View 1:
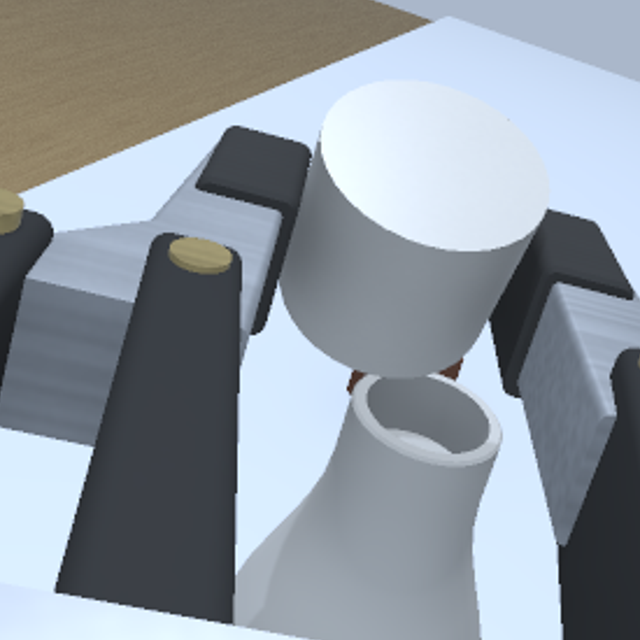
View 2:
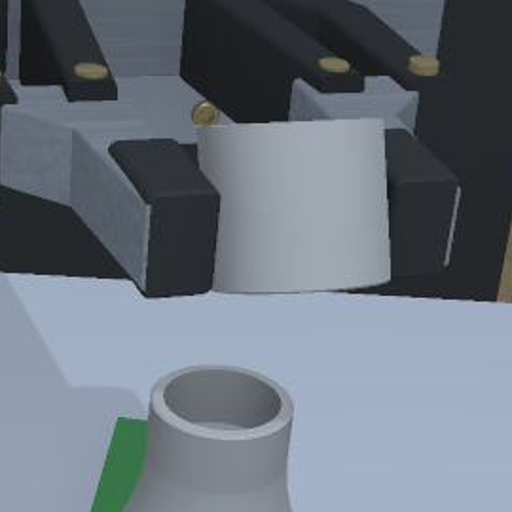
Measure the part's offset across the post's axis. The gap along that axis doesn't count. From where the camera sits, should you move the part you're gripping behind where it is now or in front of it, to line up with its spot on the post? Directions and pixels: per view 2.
In front
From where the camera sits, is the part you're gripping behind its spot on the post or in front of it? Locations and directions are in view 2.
Behind
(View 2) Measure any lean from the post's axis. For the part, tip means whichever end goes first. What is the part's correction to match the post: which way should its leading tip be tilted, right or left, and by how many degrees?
Left, 9.8 degrees
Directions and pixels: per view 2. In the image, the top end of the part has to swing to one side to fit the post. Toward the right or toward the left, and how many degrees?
Toward the right, 9.8°
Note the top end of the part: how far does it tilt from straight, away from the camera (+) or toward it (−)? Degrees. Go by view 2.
21.5°
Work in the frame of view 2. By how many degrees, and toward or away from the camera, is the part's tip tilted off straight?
21.5 degrees, toward the camera.
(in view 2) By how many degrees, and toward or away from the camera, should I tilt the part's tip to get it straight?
21.5 degrees, away from the camera.
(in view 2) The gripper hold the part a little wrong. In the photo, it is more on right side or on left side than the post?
Right side
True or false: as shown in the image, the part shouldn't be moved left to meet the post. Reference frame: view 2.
False
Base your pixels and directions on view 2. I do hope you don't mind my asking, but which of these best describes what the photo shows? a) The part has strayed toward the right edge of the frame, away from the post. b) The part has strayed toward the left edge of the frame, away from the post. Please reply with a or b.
a
